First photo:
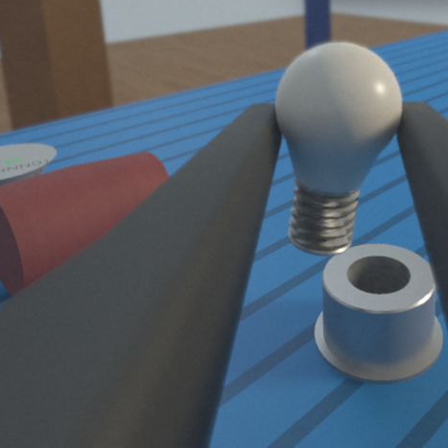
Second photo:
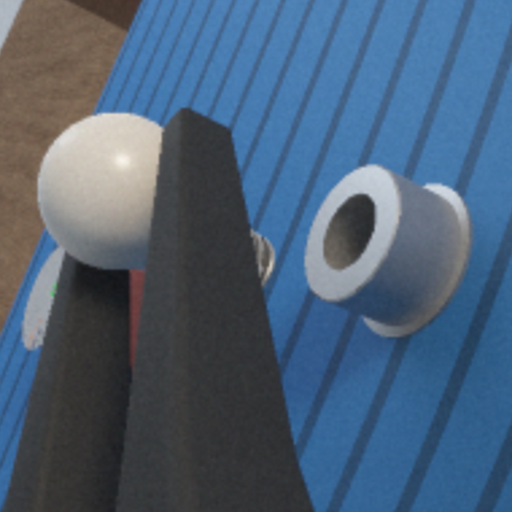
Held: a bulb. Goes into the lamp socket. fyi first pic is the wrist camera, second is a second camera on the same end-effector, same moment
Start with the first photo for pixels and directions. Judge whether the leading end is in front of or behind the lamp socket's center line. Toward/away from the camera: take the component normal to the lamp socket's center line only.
in front

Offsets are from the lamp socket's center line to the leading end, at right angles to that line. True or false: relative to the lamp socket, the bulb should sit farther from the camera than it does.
True

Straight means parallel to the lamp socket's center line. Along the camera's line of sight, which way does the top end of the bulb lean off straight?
Away from the camera

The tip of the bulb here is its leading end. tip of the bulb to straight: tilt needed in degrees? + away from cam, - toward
+2.8°
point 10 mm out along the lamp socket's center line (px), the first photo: [378, 234]
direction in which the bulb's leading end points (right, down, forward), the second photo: [0.73, 0.53, 0.43]

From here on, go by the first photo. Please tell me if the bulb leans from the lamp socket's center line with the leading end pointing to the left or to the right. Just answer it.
left
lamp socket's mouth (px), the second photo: [349, 231]
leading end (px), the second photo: [249, 274]
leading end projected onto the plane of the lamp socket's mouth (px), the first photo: [320, 292]
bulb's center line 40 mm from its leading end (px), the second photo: [65, 158]
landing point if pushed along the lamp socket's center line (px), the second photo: [306, 297]

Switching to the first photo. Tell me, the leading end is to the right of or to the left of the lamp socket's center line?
left
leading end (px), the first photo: [319, 240]
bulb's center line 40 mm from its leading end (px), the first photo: [345, 55]
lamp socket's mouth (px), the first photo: [378, 273]
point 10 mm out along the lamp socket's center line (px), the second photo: [304, 211]
